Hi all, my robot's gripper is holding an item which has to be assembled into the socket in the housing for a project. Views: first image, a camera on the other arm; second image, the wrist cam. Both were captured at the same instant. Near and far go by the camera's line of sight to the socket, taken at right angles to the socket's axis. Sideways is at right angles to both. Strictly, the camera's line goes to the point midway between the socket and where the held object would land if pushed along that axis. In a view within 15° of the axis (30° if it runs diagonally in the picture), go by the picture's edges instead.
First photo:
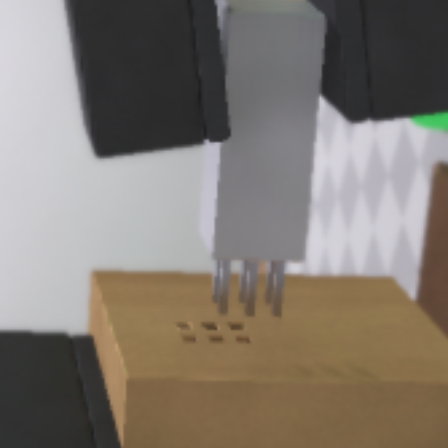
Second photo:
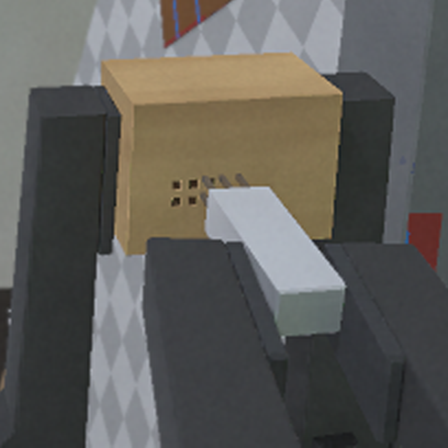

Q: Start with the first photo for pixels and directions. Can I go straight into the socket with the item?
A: No. Tilt the item's rear end 2° away from the camera, pivoting on its tip. Shift the item 2.8 mm left and 2.5 mm towards the camera. Then slide it straight in.

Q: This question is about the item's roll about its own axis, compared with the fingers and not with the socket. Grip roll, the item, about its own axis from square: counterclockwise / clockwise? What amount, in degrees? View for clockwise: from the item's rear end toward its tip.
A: 0°
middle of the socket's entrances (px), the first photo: [213, 332]
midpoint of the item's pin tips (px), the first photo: [245, 307]
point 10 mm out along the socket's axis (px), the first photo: [220, 228]
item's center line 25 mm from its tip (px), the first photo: [266, 51]
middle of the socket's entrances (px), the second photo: [193, 192]
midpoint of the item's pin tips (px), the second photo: [220, 185]
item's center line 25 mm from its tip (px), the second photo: [294, 290]
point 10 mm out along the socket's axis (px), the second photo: [218, 227]
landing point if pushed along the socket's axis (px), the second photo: [216, 180]
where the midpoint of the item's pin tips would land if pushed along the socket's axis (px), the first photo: [244, 324]
